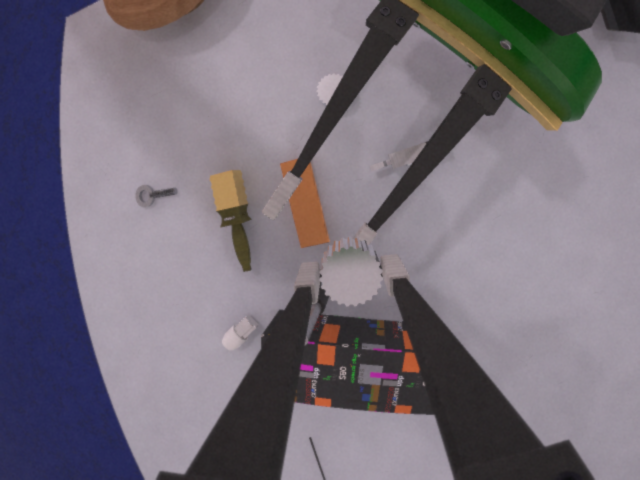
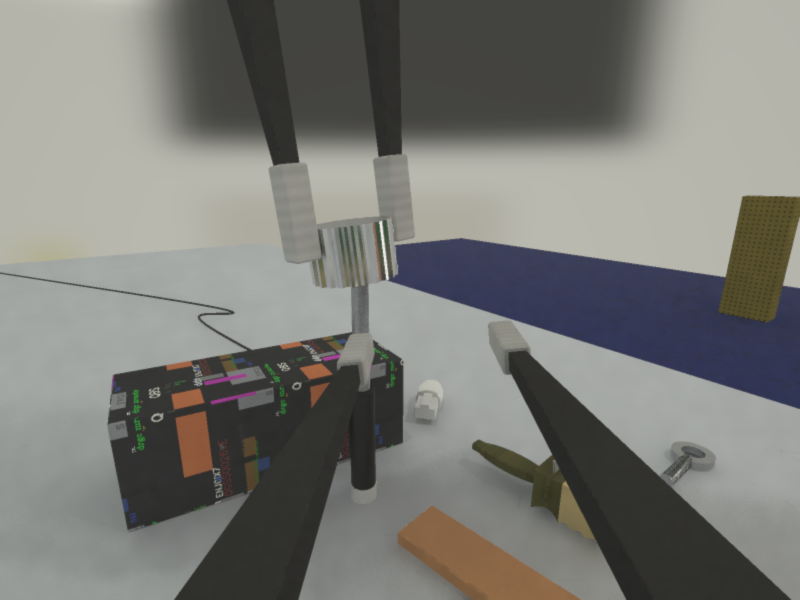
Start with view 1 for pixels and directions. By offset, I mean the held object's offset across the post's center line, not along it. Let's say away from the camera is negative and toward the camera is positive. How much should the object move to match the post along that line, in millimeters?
-47.4 mm
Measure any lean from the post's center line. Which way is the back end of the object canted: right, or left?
It's canted right.
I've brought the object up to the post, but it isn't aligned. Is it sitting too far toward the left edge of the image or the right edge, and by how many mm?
The right edge, 7.9 mm
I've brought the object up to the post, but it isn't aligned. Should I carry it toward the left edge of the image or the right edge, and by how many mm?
The left edge, 7.9 mm
